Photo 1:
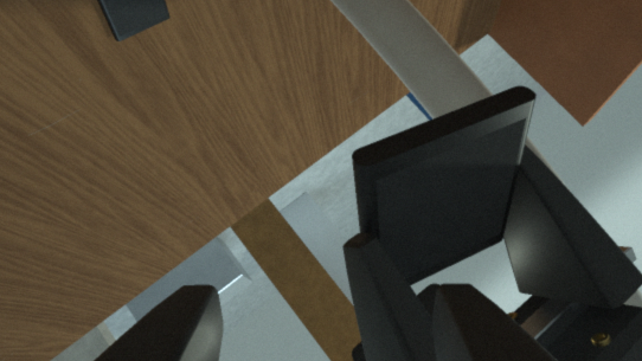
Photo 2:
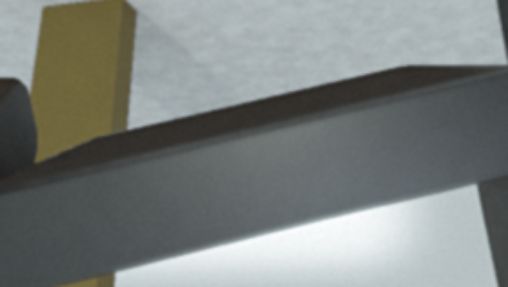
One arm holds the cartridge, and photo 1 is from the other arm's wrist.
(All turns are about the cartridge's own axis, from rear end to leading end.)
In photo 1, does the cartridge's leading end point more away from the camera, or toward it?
toward
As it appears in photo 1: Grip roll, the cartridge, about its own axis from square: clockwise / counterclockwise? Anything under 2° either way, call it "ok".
clockwise
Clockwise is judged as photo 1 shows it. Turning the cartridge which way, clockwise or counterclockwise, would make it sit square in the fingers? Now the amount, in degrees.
counterclockwise, 13°
